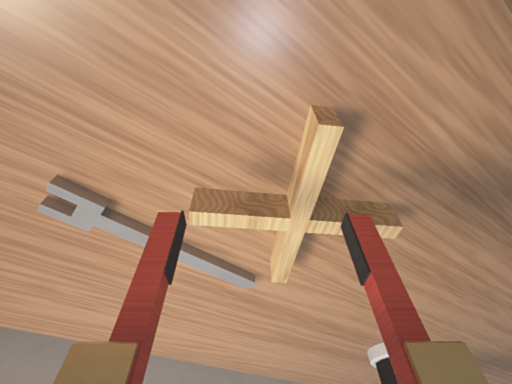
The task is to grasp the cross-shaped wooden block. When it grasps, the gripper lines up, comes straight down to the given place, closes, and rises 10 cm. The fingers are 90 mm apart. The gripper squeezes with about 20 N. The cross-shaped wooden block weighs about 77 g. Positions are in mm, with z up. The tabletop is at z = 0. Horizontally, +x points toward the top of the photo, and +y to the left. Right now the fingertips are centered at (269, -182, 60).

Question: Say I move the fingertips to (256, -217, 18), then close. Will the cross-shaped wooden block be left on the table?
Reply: No

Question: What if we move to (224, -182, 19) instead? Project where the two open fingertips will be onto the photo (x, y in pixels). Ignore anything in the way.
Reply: (205, 219) and (316, 220)

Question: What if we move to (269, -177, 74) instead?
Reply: (171, 237) and (341, 239)

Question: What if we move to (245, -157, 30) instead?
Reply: (165, 210) and (291, 212)
